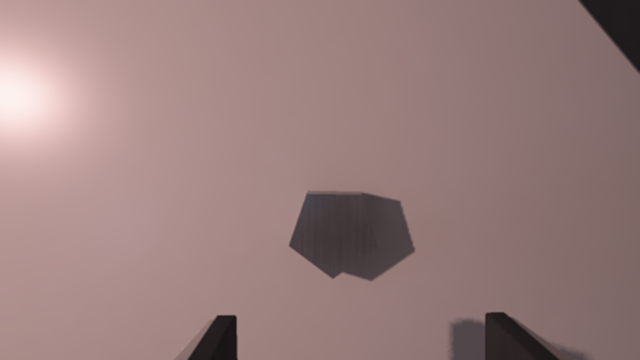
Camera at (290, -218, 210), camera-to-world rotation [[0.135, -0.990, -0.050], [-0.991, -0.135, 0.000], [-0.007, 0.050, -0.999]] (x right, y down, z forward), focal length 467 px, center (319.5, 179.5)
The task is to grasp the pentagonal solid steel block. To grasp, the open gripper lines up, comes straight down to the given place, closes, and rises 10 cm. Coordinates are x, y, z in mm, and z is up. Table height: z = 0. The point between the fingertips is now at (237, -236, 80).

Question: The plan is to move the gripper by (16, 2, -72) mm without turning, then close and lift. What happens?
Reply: It's held firmly, and lifts cleanly.

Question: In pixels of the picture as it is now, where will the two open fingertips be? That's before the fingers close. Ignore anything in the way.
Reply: (267, 247) and (427, 245)

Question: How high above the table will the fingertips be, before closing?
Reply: 8 mm

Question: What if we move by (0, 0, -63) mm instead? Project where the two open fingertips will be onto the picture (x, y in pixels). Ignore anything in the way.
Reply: (265, 289) and (432, 287)

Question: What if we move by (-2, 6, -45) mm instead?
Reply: (243, 304) and (427, 302)
